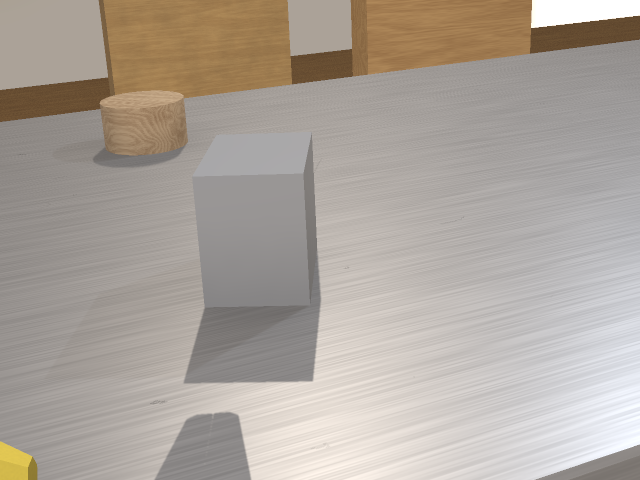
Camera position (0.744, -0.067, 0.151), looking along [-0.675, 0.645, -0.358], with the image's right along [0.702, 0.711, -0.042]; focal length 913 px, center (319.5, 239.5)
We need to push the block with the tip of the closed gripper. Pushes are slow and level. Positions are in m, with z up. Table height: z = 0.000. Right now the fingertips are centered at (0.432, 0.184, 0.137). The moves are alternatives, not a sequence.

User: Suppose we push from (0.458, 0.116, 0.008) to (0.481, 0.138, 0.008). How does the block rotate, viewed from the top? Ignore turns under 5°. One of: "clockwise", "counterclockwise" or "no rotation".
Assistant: counterclockwise

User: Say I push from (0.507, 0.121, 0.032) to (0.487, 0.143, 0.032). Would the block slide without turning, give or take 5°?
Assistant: Yes

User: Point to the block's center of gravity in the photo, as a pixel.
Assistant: (260, 215)
